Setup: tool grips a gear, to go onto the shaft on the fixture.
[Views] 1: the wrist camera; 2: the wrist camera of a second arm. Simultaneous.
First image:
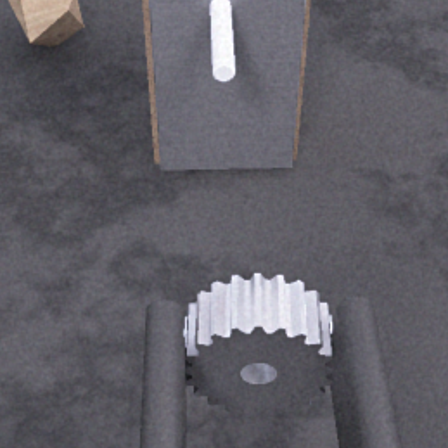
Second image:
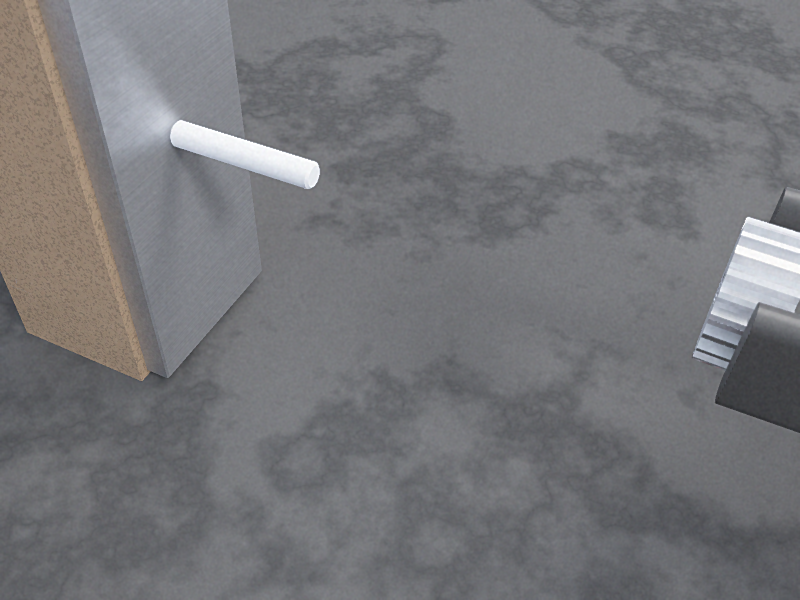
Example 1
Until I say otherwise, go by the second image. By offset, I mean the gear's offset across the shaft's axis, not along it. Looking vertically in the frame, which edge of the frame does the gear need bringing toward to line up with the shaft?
The bottom edge
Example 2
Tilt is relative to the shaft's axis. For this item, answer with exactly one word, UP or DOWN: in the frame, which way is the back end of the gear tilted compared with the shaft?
DOWN
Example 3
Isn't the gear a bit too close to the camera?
No
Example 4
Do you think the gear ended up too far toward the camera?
No
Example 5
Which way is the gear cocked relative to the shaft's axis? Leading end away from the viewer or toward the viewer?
away
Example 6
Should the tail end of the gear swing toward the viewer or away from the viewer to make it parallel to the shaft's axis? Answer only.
away
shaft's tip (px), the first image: (223, 73)
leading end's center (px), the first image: (257, 321)
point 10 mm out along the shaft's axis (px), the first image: (225, 97)
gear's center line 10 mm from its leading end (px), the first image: (258, 367)
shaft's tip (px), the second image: (314, 176)
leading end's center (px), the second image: (719, 288)
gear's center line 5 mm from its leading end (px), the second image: (748, 298)
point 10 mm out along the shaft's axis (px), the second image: (358, 190)
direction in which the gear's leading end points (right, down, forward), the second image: [-0.88, -0.35, 0.32]
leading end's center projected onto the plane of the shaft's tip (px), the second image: (323, 165)
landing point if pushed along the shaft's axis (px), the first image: (239, 72)
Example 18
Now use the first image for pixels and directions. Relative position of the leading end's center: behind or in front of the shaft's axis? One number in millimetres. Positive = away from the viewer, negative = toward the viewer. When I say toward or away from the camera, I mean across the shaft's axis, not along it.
0.0
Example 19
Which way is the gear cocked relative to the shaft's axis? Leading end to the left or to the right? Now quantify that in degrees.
right, 2.6°
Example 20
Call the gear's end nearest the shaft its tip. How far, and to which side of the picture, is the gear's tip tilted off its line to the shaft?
2.6° to the right
